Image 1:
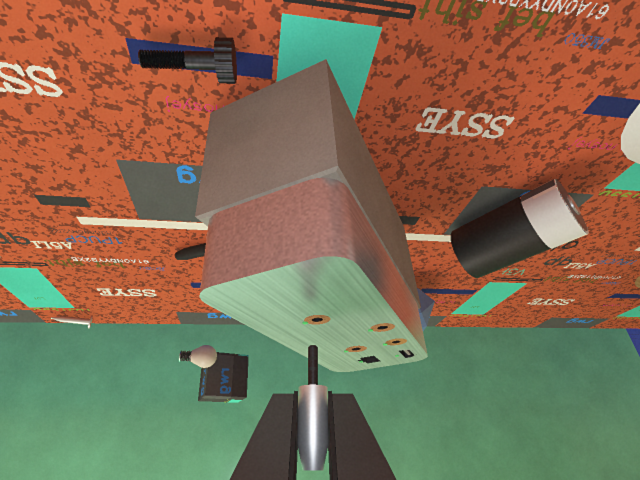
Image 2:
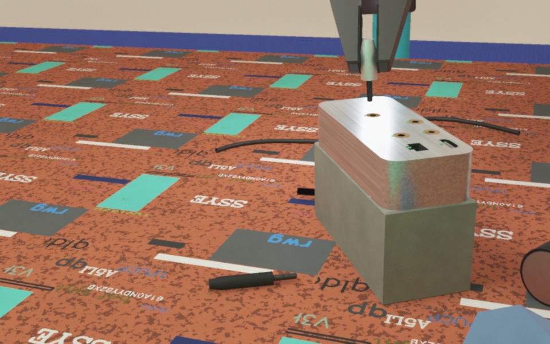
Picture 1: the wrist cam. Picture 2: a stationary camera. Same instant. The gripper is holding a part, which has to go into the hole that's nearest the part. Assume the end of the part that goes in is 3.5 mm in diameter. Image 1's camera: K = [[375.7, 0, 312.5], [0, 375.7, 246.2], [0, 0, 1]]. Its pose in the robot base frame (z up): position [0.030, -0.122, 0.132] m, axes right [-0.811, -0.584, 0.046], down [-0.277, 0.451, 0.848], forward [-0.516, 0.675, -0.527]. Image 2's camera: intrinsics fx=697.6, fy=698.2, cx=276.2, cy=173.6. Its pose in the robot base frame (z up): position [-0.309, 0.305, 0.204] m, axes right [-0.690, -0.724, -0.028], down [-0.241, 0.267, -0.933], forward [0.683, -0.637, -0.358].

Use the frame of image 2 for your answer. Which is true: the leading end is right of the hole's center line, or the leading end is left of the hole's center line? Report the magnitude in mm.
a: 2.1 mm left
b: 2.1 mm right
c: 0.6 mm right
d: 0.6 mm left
a
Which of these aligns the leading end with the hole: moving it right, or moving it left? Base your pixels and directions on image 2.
Right
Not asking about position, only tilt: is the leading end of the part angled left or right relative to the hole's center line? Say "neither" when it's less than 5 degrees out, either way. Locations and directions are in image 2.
neither
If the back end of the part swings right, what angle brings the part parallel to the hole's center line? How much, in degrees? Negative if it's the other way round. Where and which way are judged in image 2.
+3
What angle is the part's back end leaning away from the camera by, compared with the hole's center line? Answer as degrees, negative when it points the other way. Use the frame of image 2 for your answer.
-1
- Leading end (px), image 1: (312, 345)
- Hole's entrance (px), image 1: (317, 319)
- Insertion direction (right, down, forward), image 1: [-0.05, -0.85, 0.53]
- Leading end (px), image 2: (369, 101)
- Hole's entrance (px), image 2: (373, 115)
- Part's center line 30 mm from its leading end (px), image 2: (368, 52)
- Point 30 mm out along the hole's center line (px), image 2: (374, 66)
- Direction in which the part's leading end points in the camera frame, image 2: [0.08, 0.93, 0.36]
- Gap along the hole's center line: 9.0 mm
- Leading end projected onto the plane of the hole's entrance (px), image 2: (369, 115)
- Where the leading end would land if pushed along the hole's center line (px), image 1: (311, 321)
